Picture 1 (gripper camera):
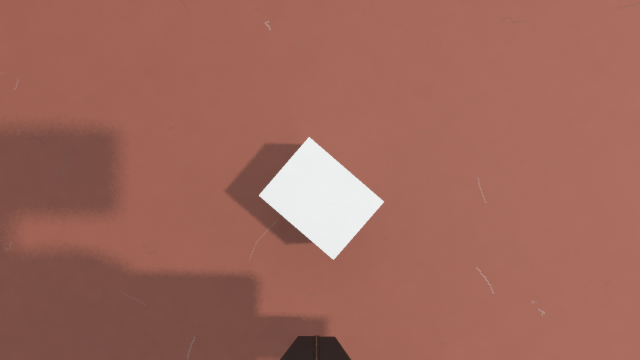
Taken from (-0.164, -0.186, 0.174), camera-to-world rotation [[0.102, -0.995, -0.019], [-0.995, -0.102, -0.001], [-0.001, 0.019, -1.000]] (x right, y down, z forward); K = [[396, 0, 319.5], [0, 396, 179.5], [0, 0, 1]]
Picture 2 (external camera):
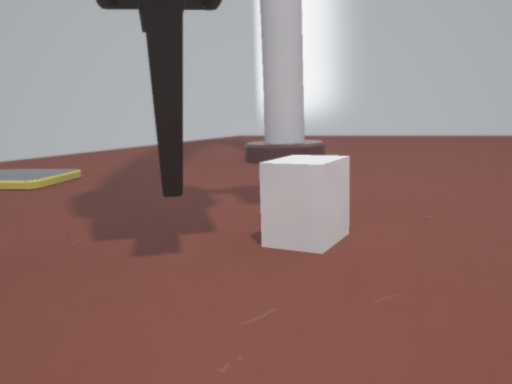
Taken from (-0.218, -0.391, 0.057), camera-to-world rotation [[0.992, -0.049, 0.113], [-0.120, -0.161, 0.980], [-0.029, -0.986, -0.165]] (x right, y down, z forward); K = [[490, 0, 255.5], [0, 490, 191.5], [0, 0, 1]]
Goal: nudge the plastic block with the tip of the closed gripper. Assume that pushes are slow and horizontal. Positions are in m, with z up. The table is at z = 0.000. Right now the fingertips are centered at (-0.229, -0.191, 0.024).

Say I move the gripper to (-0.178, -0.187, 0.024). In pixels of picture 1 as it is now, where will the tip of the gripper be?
(320, 209)

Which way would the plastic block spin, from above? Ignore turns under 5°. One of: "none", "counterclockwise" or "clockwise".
counterclockwise

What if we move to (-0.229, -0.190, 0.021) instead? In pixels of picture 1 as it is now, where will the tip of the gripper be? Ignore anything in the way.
(314, 342)

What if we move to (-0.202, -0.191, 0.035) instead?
(324, 282)
